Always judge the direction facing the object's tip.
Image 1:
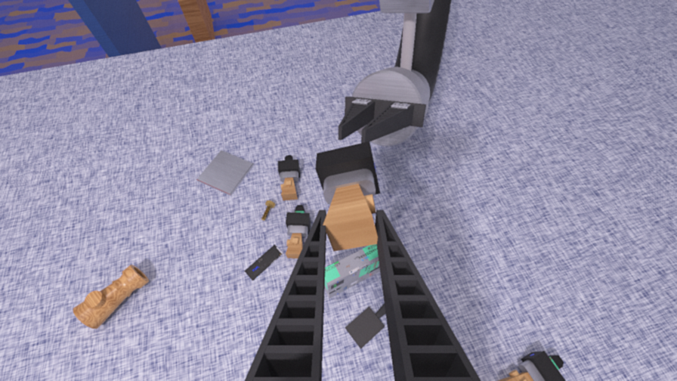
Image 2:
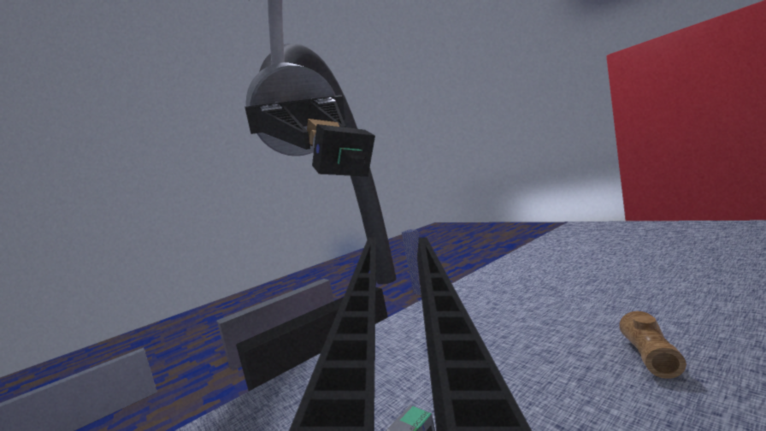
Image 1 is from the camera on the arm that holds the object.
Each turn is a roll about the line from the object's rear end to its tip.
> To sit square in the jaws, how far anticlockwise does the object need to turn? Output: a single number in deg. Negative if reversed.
15
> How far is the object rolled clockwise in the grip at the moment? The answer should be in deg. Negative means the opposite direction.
15
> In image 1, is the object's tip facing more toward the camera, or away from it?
Away
